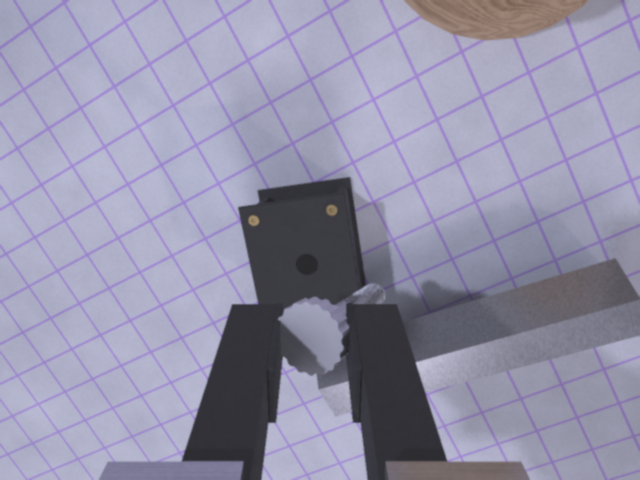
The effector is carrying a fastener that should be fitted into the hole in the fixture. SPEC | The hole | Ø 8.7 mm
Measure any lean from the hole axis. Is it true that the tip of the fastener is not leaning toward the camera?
Yes

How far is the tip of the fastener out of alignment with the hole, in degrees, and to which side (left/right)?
20 degrees, right

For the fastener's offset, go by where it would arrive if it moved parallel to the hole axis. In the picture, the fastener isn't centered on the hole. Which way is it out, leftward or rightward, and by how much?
Rightward, 26.2 mm

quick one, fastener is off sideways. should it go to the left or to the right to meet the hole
to the left
